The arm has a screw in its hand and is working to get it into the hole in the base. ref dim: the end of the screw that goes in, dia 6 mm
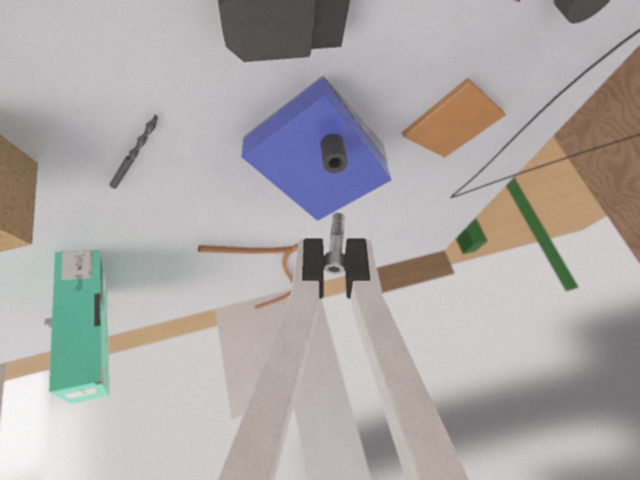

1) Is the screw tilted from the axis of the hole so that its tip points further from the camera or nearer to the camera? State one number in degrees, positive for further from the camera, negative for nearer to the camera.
-1
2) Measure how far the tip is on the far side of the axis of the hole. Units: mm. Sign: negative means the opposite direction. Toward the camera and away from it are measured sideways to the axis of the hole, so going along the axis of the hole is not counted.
2.9
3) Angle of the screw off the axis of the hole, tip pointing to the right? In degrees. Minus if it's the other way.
10
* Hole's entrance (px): (335, 163)
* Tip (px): (338, 216)
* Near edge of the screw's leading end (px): (337, 211)
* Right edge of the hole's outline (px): (342, 162)
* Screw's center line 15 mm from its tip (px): (336, 243)
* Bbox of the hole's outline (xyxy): [328, 158, 342, 168]
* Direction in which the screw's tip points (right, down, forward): [0.10, -0.81, 0.58]
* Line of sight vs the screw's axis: 50°
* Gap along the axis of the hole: 32.8 mm
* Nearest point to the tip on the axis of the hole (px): (343, 210)
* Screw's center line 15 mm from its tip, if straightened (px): (342, 242)
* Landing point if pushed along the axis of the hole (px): (331, 168)
